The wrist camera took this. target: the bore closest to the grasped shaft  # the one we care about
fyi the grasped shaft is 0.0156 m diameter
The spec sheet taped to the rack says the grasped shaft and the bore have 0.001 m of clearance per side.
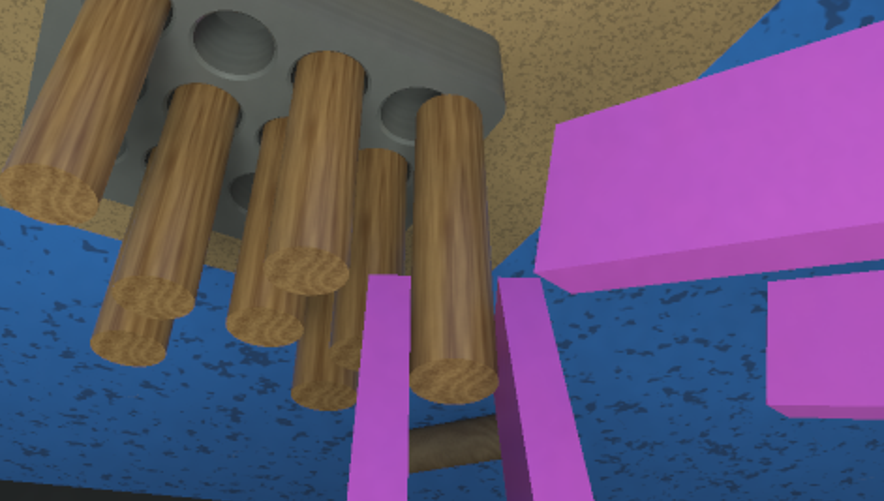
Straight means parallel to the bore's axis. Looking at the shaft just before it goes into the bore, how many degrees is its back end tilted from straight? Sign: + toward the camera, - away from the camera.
+3°
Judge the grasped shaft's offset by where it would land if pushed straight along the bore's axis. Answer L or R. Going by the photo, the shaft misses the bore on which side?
R
